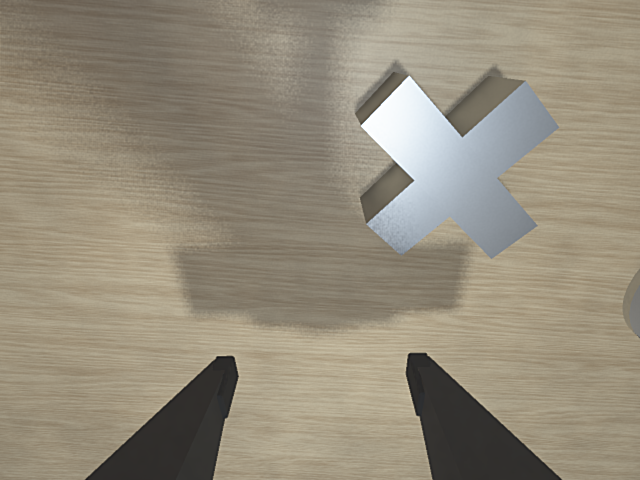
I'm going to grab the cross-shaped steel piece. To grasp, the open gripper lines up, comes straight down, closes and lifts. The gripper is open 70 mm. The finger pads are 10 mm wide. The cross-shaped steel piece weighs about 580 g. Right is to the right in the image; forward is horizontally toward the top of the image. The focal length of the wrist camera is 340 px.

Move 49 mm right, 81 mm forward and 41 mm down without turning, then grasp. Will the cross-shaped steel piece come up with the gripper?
Yes

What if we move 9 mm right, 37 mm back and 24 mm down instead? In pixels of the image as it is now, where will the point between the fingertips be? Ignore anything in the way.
(338, 377)

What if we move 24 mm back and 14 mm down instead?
(321, 376)

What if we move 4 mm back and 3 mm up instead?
(319, 377)
